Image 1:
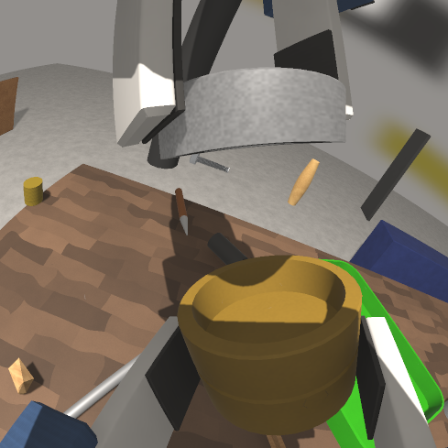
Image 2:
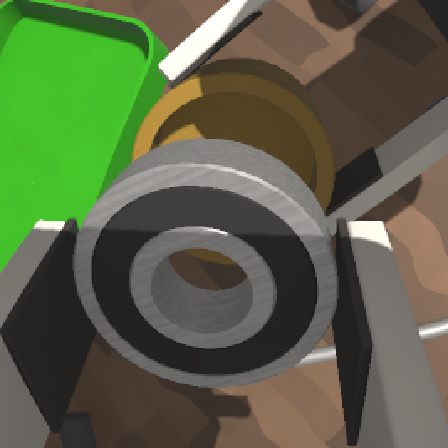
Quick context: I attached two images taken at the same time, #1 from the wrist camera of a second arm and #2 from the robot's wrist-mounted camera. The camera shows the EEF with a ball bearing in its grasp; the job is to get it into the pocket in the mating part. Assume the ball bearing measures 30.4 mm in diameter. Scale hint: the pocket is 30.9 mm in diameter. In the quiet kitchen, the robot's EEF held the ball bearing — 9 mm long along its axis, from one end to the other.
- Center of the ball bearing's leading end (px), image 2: (211, 253)
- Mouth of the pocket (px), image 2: (230, 176)
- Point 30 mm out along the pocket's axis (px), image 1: (252, 132)
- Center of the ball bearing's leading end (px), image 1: (253, 146)
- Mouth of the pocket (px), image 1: (267, 291)
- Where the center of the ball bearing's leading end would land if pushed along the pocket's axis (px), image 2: (230, 176)
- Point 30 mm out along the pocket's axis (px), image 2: (209, 262)
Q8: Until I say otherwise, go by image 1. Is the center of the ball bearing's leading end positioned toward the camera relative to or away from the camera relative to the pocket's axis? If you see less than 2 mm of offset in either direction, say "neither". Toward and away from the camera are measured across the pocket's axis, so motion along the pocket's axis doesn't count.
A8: neither
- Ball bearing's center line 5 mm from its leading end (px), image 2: (206, 273)
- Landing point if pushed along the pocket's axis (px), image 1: (267, 291)
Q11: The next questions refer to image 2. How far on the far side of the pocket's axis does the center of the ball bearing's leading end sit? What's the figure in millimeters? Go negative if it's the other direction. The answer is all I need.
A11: 0
